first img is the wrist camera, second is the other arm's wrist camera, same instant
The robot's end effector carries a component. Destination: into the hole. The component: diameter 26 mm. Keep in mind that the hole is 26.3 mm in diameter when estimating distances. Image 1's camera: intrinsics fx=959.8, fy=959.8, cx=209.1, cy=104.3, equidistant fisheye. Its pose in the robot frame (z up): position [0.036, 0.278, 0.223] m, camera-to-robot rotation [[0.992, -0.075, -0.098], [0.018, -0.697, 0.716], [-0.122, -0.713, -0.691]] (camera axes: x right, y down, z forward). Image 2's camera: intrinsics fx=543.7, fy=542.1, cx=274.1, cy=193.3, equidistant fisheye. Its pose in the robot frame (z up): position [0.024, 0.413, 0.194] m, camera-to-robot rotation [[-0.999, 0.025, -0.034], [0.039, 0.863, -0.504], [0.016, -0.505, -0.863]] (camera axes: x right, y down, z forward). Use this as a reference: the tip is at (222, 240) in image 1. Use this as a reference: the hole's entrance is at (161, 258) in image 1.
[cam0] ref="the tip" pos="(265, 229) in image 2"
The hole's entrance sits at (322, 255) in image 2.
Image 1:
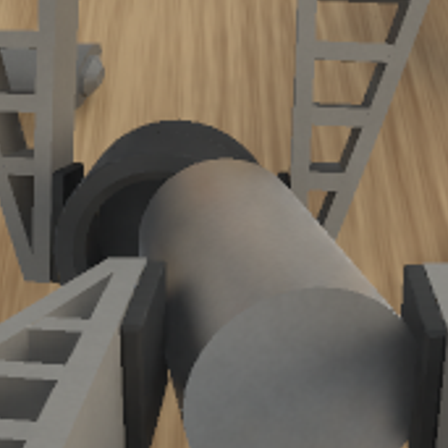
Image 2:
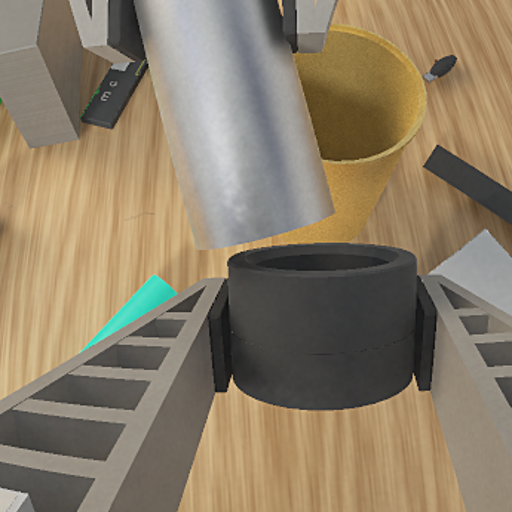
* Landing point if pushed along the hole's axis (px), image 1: (224, 227)
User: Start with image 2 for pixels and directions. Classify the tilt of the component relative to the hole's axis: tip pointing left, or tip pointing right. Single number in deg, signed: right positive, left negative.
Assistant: 13.5
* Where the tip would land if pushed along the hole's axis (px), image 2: (266, 261)
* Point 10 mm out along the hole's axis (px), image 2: (321, 204)
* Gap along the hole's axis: 6 mm
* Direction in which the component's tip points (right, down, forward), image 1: [-0.15, -0.19, 0.97]
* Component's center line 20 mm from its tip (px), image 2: (237, 123)
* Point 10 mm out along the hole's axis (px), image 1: (153, 281)
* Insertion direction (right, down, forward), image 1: [0.08, -0.19, 0.98]
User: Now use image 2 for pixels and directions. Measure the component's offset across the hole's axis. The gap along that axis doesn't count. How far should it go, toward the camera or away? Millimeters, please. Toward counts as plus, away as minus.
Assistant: -5 mm
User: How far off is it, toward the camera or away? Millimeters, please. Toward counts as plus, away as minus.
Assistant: +5 mm
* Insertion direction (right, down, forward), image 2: [0.02, 1.00, 0.05]
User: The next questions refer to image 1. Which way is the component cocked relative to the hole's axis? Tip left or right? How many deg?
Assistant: 12.9° left
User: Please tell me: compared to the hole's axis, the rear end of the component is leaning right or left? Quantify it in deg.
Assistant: 12.9° right
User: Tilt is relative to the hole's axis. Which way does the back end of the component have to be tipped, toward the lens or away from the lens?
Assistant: Away from the lens
